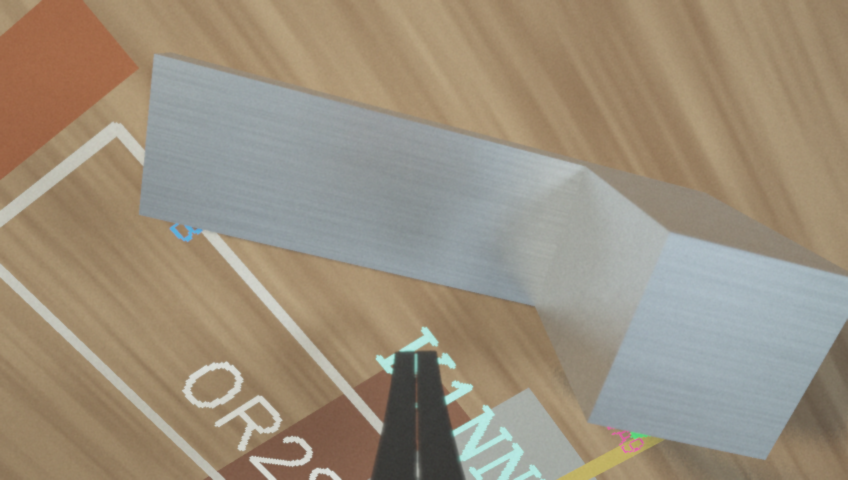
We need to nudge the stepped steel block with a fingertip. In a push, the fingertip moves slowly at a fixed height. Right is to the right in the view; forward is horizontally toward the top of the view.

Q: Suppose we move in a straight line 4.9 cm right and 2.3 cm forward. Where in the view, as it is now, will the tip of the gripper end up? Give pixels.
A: (643, 264)

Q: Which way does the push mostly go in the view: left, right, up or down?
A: right

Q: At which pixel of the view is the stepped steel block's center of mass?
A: (556, 253)

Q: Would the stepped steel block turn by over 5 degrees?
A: No.

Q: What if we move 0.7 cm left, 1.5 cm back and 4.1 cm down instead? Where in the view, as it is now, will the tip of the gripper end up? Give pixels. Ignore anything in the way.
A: (393, 330)

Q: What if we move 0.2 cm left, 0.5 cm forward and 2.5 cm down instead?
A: (408, 292)

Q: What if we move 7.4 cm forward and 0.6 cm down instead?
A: (413, 8)

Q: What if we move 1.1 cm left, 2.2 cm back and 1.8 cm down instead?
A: (376, 395)

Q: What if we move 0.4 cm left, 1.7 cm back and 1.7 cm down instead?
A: (398, 381)

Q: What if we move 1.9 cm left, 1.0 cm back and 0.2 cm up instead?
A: (333, 401)
